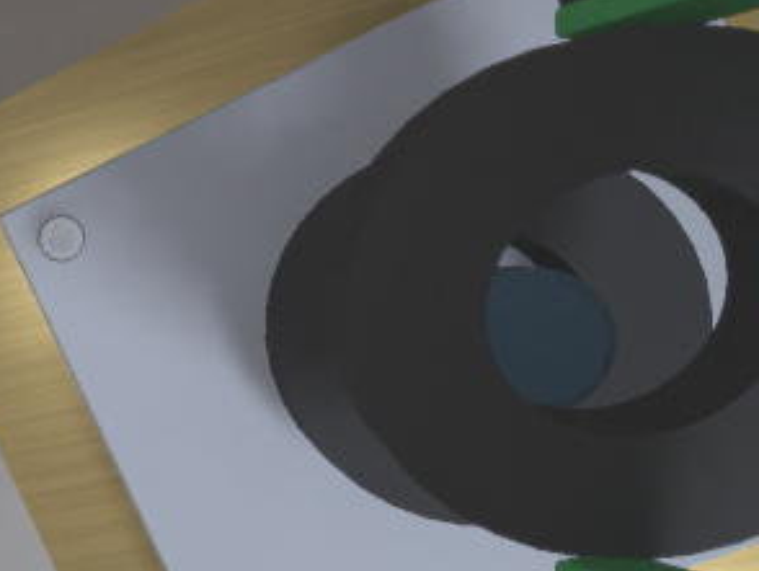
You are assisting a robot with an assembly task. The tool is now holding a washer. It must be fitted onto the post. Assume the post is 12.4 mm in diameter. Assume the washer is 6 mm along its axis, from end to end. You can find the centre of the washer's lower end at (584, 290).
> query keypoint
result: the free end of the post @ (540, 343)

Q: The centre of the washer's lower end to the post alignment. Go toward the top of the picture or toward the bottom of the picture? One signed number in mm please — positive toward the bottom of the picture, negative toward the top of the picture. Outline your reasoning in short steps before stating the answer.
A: Leading end at (584, 290), post at (540, 343)
Gap along the axis ≈ 5.0 mm
Pushed straight on, it lands at (551, 288)
Its miss has a component of 56.3 px toward the top of the picture
Scale that way ≈ 12.32 px/mm
Offset = 56.3 / 12.32 = 4.6 mm
Answer: +4.6
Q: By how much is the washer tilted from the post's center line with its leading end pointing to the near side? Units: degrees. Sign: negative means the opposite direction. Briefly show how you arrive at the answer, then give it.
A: If it were straight, the washer would be seen about 26° from end-on
It's seen about 28° from end-on
Its rear end leans 28 - 26 = 2° to the far side, so its leading end points to the near side
Answer: +2
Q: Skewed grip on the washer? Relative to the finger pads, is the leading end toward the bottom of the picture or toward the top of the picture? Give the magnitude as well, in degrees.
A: 10° up
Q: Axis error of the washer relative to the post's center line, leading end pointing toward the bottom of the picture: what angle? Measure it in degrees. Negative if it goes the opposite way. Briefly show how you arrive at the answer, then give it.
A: Leading end at (584, 290)
10 mm back along its center line: (668, 316)
If it were straight, that would be at (669, 297)
The difference has a component of 19.0 px toward the bottom of the picture
At about 15.69 px/mm, that's 19.0 / 15.69 = 1.2 mm
Its rear end leans asin(1.2 / 10) = 7° that way, so its leading end points toward the top of the picture
Answer: -7
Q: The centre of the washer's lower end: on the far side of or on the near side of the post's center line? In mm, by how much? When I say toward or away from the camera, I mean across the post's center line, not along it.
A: 0.0 mm
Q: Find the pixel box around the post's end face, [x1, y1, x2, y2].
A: [474, 283, 608, 403]
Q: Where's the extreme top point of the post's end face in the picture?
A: (552, 283)
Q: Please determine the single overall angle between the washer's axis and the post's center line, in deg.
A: 7
